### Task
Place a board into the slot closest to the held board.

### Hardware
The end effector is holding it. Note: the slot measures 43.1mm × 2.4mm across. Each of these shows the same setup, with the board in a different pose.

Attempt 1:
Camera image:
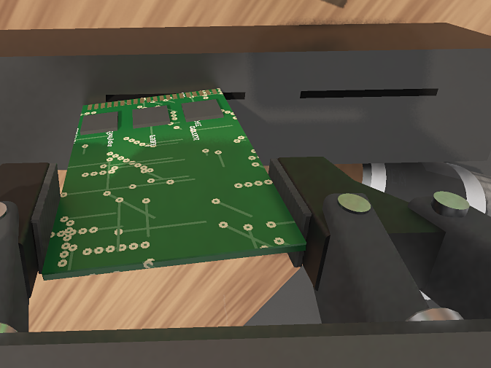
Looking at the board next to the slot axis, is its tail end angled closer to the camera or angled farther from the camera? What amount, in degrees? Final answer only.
0°
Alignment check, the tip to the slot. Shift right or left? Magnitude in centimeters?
right, 0.75 cm
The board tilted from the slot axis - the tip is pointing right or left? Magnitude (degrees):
0°
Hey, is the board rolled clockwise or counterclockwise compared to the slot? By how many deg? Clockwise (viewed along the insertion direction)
counterclockwise, 6°
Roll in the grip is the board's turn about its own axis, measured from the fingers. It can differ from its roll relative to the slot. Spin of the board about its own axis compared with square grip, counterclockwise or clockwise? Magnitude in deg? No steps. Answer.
counterclockwise, 6°
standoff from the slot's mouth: 0.03 cm

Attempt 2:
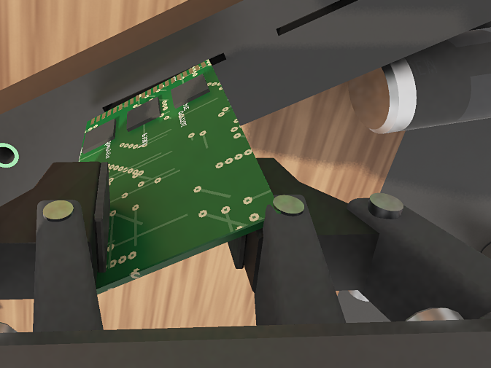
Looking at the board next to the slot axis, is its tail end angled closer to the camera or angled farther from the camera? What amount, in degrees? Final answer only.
farther, 3°
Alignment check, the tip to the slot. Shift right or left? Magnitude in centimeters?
right, 0.54 cm
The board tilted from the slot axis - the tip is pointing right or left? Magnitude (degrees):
right, 1°
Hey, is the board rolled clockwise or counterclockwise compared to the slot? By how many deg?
counterclockwise, 4°
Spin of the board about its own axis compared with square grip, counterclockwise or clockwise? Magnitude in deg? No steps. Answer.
counterclockwise, 29°
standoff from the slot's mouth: 0.77 cm

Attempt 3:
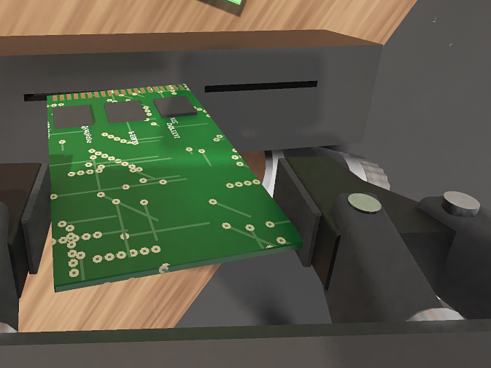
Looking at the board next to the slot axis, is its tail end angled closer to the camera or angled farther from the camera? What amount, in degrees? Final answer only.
farther, 8°
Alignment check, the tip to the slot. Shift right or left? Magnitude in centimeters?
left, 0.81 cm
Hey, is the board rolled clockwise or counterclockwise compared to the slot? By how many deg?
counterclockwise, 2°
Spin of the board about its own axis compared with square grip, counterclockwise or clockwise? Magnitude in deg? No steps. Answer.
clockwise, 1°
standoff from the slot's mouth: 1.10 cm

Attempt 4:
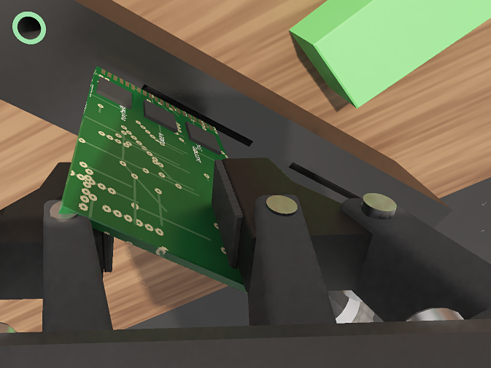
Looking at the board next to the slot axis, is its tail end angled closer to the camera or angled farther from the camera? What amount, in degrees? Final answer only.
0°
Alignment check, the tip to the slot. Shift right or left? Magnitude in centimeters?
right, 1.12 cm
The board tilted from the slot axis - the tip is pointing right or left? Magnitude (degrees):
right, 1°
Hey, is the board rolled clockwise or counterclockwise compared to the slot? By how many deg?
0°
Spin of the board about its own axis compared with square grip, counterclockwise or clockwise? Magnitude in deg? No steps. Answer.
clockwise, 30°
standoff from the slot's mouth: 0.55 cm

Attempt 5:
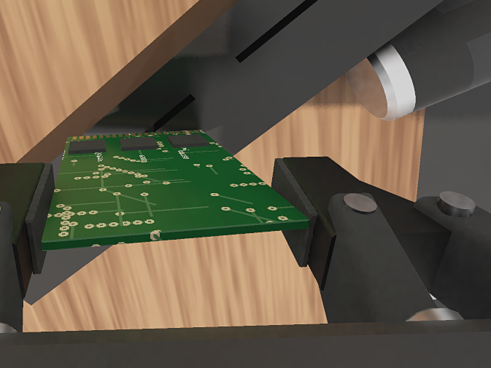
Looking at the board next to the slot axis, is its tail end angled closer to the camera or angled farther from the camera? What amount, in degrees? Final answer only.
closer, 14°
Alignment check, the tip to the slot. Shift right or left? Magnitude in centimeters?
right, 0.20 cm
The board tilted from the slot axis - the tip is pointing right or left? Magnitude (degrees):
left, 6°
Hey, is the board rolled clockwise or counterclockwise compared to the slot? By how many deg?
clockwise, 42°
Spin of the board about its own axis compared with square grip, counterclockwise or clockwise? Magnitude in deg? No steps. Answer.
counterclockwise, 1°
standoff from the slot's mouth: 0.28 cm

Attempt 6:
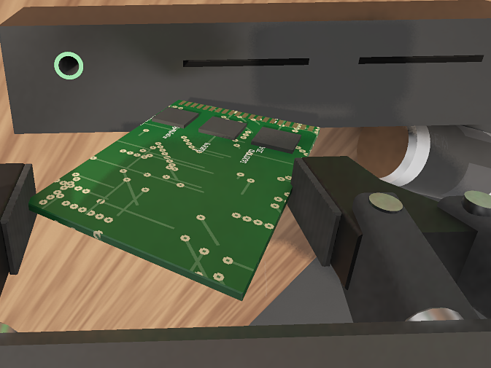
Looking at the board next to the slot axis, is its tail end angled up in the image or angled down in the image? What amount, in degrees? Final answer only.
up, 2°
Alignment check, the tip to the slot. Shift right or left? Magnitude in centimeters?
right, 0.62 cm
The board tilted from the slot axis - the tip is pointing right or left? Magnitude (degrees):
right, 32°
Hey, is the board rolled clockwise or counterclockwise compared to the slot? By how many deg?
0°
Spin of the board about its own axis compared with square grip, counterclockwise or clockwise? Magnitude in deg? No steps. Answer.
clockwise, 1°
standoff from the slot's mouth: 2.37 cm

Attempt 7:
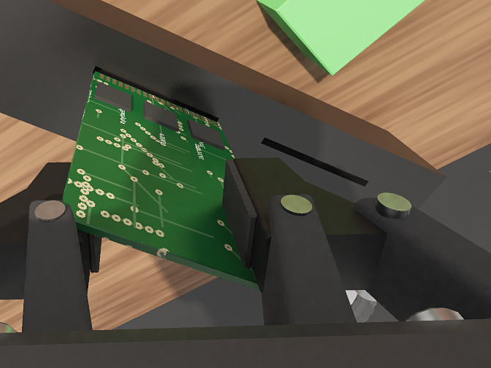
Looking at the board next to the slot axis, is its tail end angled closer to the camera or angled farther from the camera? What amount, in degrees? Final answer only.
0°
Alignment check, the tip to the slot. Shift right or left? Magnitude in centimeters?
right, 0.01 cm
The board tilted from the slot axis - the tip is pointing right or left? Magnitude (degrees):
0°
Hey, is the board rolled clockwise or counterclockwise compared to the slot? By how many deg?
0°
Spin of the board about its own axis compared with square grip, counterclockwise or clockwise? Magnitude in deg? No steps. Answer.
clockwise, 25°
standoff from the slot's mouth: 0.26 cm

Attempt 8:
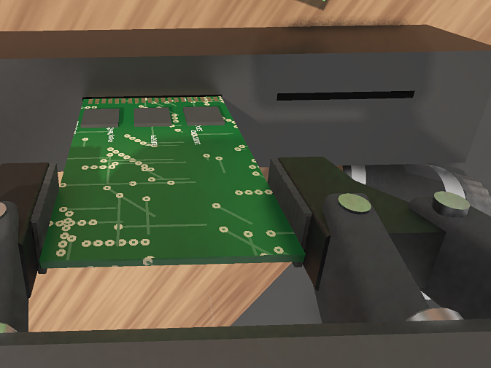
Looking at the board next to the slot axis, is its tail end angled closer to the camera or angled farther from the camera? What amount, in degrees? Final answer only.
0°
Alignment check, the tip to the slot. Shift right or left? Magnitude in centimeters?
0.00 cm
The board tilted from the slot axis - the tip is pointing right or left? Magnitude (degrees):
0°
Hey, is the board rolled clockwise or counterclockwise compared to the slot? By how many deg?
0°
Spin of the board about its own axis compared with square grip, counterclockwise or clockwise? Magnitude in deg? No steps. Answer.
0°
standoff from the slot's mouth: 0.03 cm
